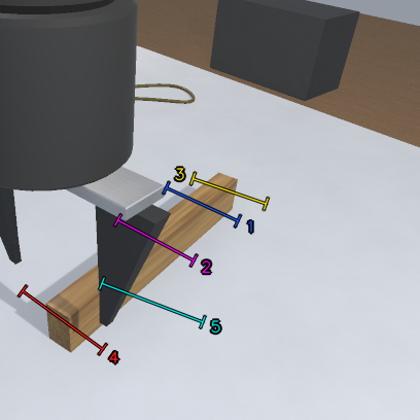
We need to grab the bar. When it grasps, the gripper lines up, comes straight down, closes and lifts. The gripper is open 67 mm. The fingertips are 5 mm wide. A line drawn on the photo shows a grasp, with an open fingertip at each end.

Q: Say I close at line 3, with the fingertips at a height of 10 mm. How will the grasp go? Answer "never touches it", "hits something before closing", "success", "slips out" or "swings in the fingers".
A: never touches it
